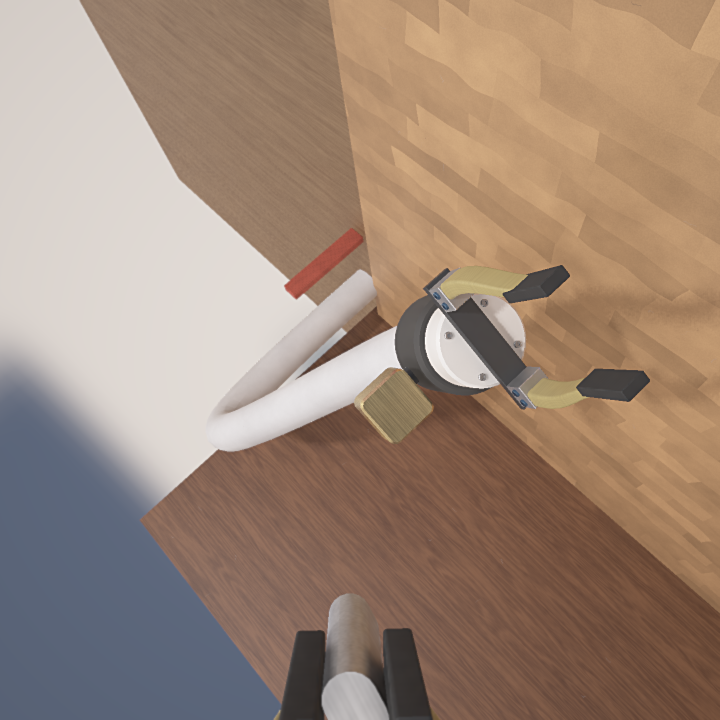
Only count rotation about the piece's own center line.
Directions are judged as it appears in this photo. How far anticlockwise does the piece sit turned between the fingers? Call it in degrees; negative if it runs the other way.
27
